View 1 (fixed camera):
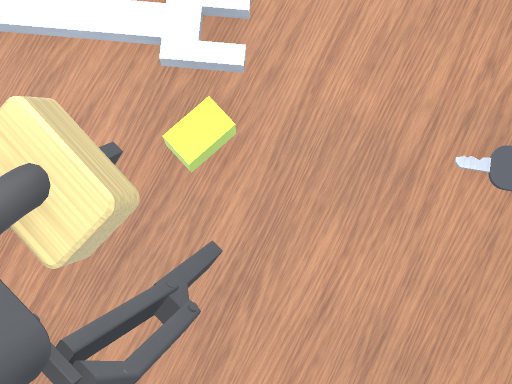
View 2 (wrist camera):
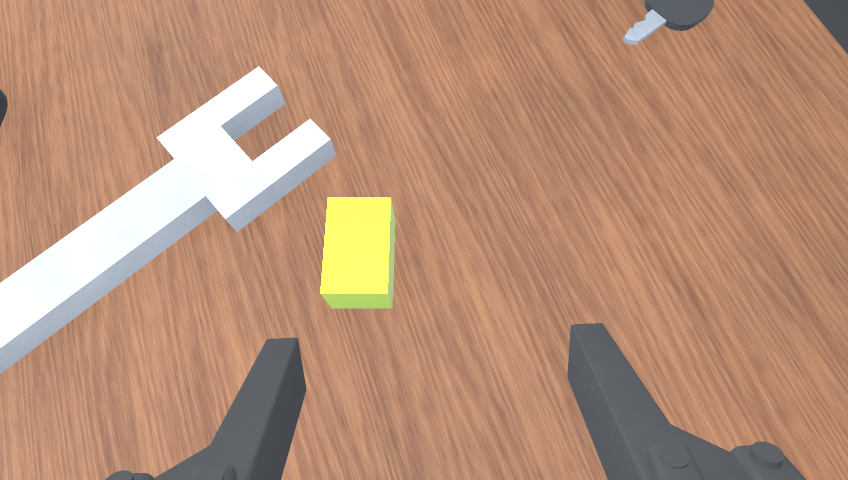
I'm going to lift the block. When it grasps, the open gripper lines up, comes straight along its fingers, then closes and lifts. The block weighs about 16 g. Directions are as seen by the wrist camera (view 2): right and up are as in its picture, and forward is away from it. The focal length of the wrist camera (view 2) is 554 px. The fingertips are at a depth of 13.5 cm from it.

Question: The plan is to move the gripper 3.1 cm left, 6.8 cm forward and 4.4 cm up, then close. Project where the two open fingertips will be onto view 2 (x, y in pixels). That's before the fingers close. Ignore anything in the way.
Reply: (260, 202) and (436, 194)

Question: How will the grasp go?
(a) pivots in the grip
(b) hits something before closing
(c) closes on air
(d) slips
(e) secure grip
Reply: e

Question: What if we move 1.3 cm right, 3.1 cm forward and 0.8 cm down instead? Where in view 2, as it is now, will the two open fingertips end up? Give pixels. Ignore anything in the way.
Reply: (369, 369) and (586, 359)
